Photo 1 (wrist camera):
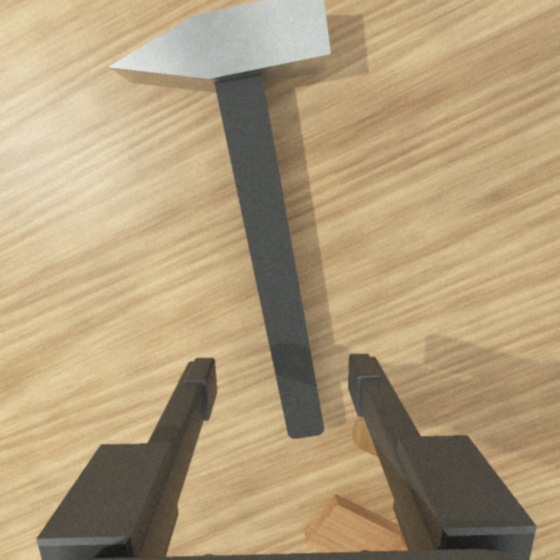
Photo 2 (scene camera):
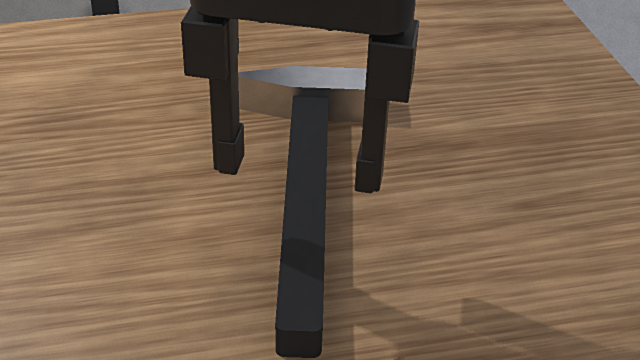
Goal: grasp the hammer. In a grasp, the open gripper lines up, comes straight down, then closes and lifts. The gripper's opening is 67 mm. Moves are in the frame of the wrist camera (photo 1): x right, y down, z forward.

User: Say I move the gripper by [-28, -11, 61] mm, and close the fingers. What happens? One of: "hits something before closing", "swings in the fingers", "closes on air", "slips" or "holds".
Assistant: hits something before closing

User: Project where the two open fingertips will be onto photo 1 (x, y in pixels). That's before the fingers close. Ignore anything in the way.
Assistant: [192, 335] and [290, 332]
